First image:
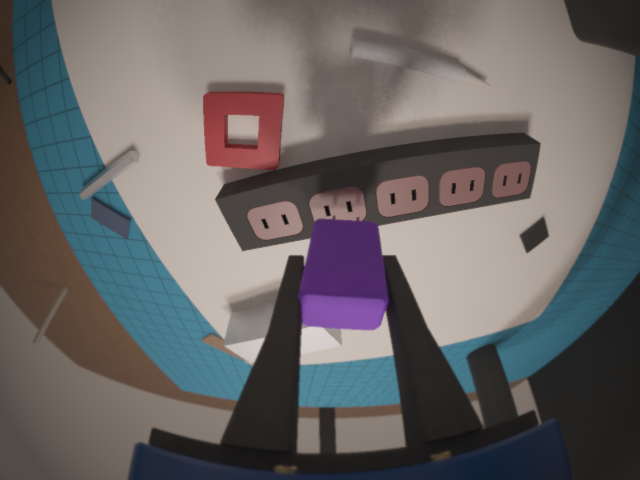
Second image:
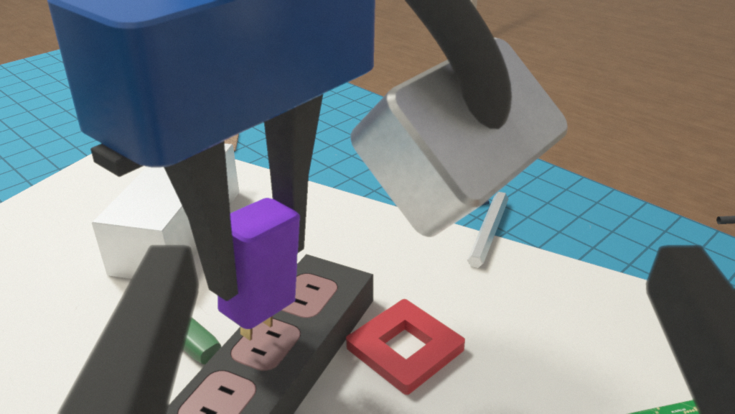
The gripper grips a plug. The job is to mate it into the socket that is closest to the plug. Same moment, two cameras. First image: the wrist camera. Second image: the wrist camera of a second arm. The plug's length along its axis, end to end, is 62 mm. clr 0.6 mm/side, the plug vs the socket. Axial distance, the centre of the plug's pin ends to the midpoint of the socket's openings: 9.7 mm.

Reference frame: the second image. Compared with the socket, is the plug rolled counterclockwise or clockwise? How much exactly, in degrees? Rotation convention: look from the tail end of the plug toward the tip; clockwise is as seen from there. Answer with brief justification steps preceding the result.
Across its tip, its midline runs from x=245, y=338 to x=267, y=323
Matched to the socket, that would run from x=247, y=339 to x=265, y=322
So it's rolled about 13° clockwise
=> clockwise, 13°
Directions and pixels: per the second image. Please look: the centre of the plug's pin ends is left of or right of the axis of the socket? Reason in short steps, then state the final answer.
Tip at x=256, y=330, socket at x=266, y=342
Gap along the axis ≈ 9.7 mm
Pushed straight in, it lands at x=258, y=345
Its miss has a component of 7.7 px left
Scale that way ≈ 2.15 px/mm
Offset = 7.7 / 2.15 = 3.6 mm
=> left
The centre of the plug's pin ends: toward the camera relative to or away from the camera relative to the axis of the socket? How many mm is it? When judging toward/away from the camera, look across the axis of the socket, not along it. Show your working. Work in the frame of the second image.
The second image: tip at x=256, y=330, socket at x=266, y=342
The first image: tip at x=345, y=220, socket at x=338, y=208
Let g be the gap along the axis, d the offset away from the second image's camera, and s the offset to the right in the second image
s ≈ -3.6 mm
In the second image it looks 6.1 mm out along the axis: 0.71 g + 0.7 d + 0.01 s = 6.1
In the first image it looks 3.3 mm across the axis (right is positive): -0.72 d - 0.7 s = 3.3
Solving: g = 9.7 mm, d = -1.1 mm
=> toward, 1.1 mm
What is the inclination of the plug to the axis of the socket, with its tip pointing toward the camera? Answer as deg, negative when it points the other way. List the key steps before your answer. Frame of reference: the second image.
Tip at x=256, y=330
50 mm back along its center line: x=258, y=241
If it were straight, that would be at x=244, y=244
The difference has a component of 1.5 px away from the camera
At about 1.39 px/mm, that's 1.5 / 1.39 = 1.1 mm
Its tail end leans asin(1.1 / 50) = 1° that way, so its tip points toward the camera
=> 1
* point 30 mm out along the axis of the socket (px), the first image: x=342, y=243
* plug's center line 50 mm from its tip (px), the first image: x=343, y=289
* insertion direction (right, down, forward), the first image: [-0.01, -0.64, 0.76]
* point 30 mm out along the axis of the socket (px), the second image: x=259, y=294
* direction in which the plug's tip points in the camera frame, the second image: [-0.10, 0.85, 0.51]
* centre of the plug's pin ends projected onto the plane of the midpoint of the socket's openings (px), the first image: x=344, y=210
